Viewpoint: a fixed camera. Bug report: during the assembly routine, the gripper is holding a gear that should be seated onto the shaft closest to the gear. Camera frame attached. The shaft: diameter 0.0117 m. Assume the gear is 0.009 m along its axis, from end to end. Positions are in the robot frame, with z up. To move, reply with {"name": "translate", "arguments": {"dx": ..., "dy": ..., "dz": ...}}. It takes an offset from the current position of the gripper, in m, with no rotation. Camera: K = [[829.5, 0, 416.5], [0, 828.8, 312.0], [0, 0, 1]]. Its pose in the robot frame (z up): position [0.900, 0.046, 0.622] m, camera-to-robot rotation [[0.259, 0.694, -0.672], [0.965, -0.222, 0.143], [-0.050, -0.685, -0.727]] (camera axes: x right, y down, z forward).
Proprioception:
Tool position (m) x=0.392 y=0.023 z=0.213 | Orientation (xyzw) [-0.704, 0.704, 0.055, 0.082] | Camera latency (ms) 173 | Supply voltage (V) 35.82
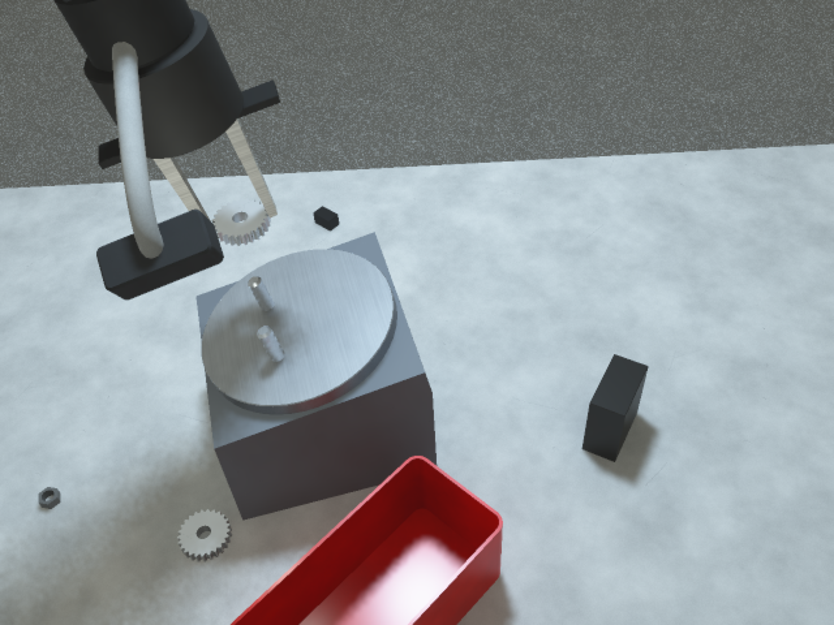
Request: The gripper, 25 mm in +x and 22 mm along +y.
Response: {"name": "translate", "arguments": {"dx": 0.025, "dy": 0.022, "dz": 0.000}}
